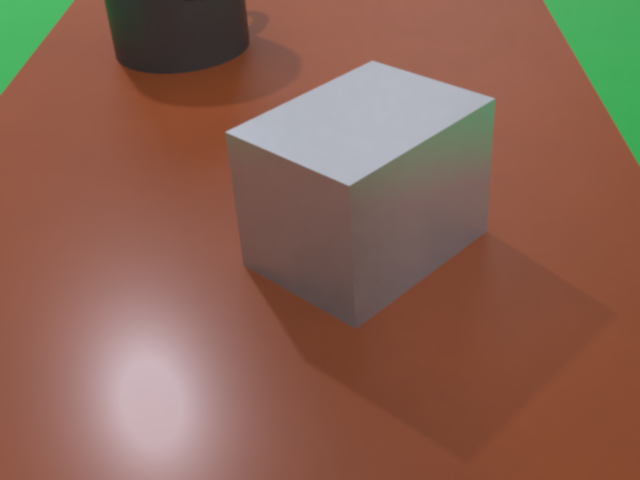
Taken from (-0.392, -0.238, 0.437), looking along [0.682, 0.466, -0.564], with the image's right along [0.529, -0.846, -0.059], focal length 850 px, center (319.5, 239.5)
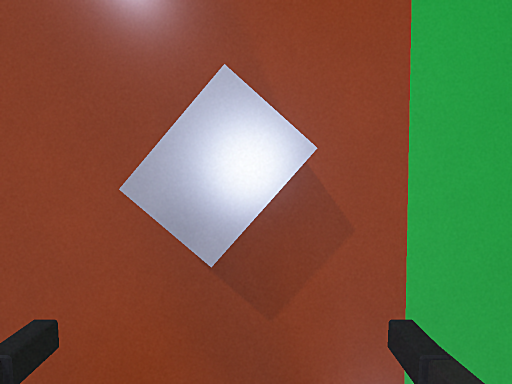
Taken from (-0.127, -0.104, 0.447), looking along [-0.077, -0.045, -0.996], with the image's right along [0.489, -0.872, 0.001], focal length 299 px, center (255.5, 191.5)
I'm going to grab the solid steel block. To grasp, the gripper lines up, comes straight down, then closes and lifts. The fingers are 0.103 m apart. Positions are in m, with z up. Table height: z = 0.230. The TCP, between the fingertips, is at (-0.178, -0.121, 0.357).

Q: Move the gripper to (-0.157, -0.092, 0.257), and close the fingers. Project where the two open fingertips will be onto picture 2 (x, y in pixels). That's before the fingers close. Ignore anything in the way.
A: (135, 197) and (297, 197)

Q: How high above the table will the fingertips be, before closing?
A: 0.027 m

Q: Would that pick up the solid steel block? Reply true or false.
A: false

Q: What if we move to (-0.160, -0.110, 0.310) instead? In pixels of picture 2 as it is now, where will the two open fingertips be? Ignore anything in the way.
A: (120, 232) and (341, 232)

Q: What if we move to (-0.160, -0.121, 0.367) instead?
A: (64, 300) and (436, 300)

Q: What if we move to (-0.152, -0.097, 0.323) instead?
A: (88, 208) and (334, 208)

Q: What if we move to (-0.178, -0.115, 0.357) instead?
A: (41, 324) and (370, 324)

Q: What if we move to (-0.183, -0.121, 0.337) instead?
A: (87, 315) and (357, 315)
